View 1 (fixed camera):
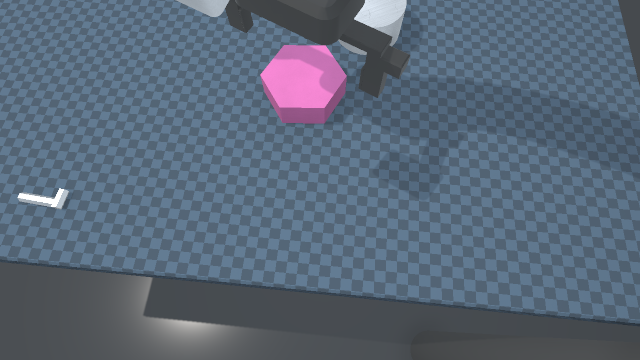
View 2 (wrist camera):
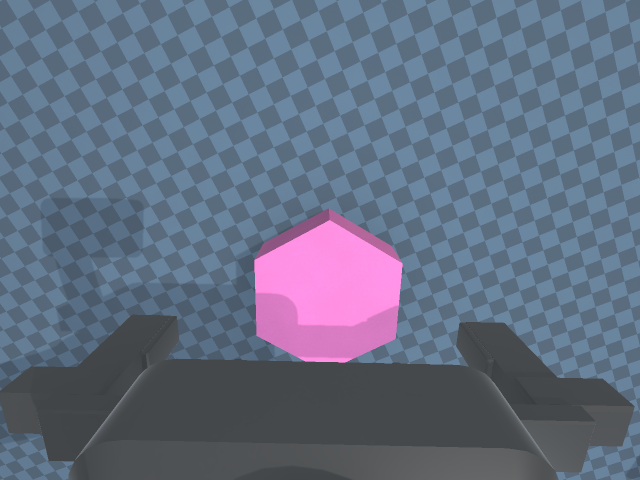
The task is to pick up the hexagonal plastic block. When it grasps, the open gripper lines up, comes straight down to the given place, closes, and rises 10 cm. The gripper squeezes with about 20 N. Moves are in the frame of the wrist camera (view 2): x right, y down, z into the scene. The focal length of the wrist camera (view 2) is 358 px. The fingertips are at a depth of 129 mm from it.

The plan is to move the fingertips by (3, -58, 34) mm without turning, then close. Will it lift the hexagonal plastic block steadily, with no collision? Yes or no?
No

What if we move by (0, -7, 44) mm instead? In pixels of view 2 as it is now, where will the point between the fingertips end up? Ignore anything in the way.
(318, 293)

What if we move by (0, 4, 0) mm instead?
(317, 341)

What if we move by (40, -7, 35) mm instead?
(405, 295)
